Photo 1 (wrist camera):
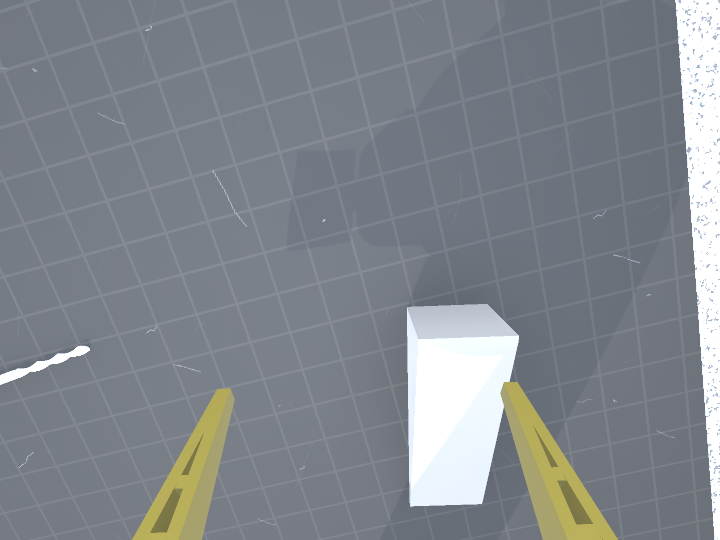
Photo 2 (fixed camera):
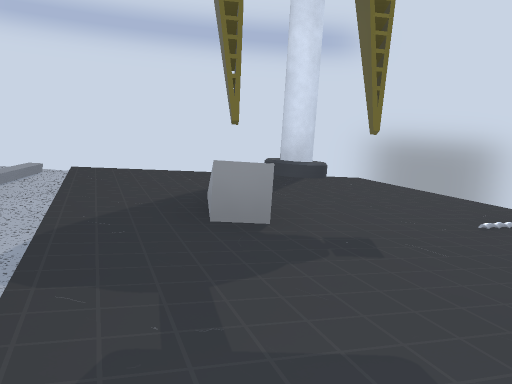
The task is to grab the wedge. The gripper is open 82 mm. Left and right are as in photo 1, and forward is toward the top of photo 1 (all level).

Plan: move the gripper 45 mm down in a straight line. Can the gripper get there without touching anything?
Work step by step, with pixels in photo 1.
Path of the gripper's tip: (366, 390) to (365, 333)
Height above the table: 59 mm to 13 mm
After 25 mm, a finger hits the wedge at (477, 358).
Answer: No
